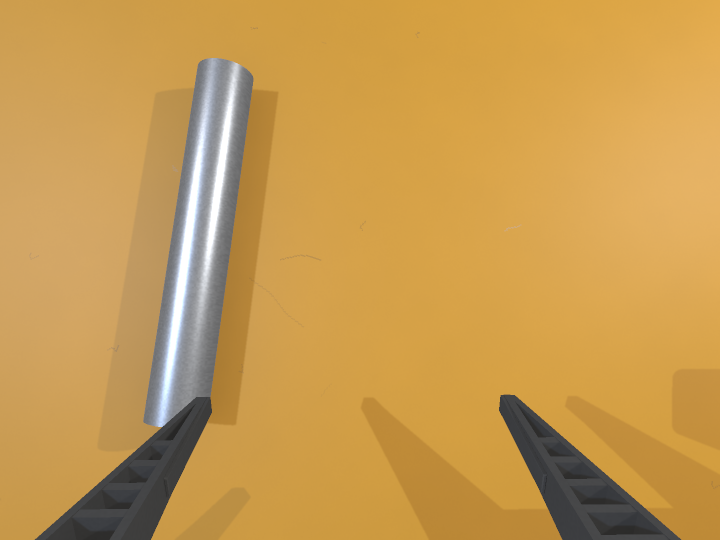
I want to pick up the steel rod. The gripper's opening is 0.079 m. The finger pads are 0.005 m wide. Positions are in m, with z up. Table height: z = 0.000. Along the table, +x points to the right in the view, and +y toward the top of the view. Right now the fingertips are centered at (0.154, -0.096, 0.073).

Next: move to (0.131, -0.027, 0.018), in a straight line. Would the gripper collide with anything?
Yes.
